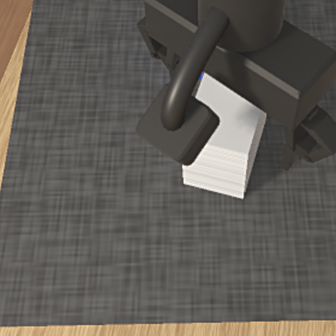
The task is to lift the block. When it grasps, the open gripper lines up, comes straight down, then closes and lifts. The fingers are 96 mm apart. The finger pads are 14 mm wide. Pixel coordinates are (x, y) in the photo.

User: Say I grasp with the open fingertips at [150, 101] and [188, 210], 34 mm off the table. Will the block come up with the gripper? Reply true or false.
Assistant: false
